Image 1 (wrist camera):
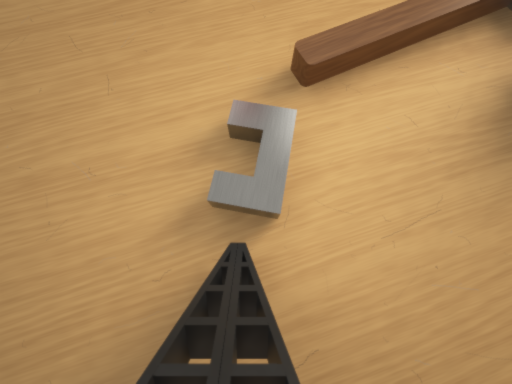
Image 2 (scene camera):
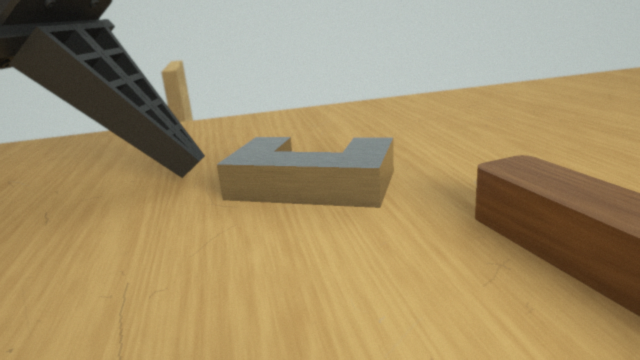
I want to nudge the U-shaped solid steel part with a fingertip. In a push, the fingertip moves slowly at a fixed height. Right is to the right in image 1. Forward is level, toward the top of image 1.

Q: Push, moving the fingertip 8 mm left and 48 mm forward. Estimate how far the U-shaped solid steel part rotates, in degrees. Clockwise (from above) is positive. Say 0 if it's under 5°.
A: 19
